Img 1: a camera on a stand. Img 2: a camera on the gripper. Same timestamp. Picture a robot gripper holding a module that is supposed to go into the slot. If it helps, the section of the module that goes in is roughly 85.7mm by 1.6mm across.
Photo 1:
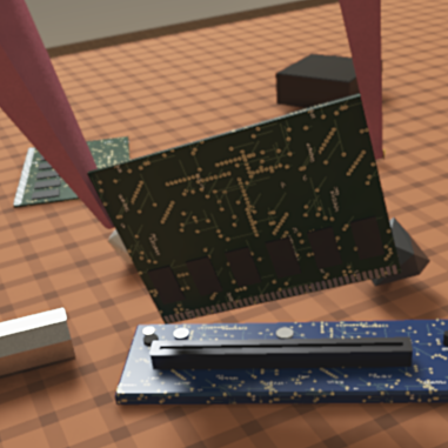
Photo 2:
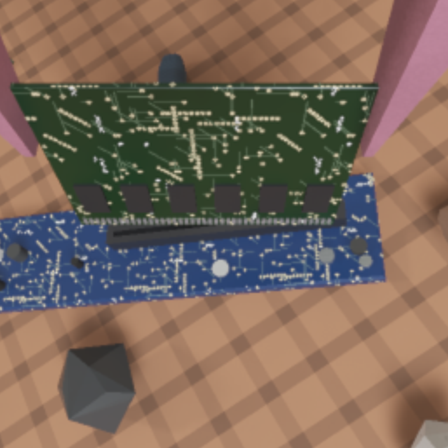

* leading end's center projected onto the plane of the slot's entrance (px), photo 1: (280, 334)
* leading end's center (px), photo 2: (207, 222)
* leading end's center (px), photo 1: (278, 298)
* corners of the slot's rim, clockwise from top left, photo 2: (116, 231), (332, 206), (333, 212), (116, 236)

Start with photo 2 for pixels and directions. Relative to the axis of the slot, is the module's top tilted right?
yes

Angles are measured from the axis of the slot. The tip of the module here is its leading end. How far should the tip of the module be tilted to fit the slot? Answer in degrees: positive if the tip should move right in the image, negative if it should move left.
+13.6°

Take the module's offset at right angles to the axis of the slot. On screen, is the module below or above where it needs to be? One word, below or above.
below

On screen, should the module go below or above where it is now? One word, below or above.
above
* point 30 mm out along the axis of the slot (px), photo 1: (275, 273)
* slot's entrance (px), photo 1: (279, 345)
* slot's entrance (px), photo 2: (219, 222)
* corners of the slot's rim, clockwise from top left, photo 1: (163, 345), (398, 342), (399, 346), (162, 349)
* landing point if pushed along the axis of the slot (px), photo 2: (219, 239)
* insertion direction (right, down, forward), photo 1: [0.08, 0.82, 0.57]
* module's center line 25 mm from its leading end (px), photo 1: (257, 242)

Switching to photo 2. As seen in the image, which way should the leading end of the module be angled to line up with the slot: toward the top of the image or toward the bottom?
top

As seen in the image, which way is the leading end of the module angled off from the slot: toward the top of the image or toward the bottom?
bottom
